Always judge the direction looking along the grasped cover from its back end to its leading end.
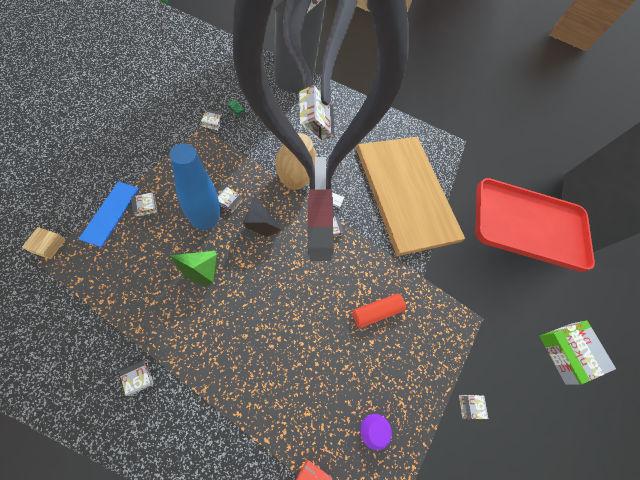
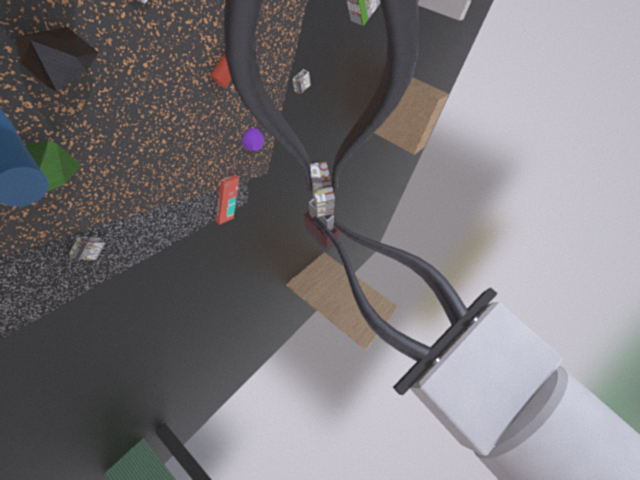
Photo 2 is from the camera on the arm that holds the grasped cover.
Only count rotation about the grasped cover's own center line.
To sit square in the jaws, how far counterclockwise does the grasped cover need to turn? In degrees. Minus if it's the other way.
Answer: -10.9
